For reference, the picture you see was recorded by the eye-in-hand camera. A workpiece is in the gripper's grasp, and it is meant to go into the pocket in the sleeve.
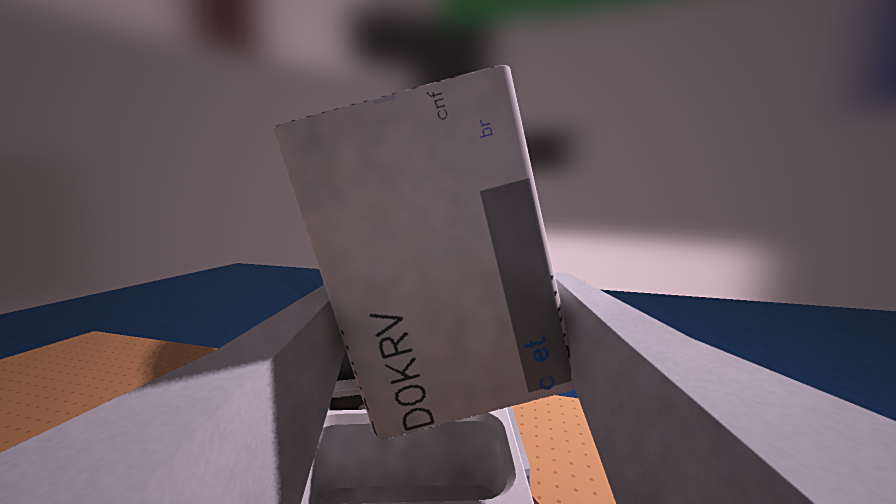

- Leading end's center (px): [471, 388]
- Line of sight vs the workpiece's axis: 59°
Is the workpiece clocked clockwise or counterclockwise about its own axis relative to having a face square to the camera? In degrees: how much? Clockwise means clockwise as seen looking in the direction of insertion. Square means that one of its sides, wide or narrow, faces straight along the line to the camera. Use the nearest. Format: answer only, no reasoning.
3° clockwise
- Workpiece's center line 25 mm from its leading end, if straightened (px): [470, 289]
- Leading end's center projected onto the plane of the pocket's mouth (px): [472, 446]
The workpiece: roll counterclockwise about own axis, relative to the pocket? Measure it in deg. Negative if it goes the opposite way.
2
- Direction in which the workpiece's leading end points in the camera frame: [0.25, 0.95, 0.16]
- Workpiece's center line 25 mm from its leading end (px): [446, 292]
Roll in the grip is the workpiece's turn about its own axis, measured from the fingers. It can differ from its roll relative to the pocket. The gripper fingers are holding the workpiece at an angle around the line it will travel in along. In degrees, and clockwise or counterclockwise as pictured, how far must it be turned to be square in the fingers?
2 degrees, clockwise
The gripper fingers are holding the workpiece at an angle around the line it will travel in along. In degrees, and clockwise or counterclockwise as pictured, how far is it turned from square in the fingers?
2 degrees, counterclockwise
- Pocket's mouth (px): [399, 449]
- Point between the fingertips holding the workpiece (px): [450, 291]
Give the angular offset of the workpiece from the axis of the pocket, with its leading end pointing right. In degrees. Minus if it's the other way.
13
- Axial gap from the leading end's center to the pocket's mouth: 15.8 mm
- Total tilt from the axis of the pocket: 13°
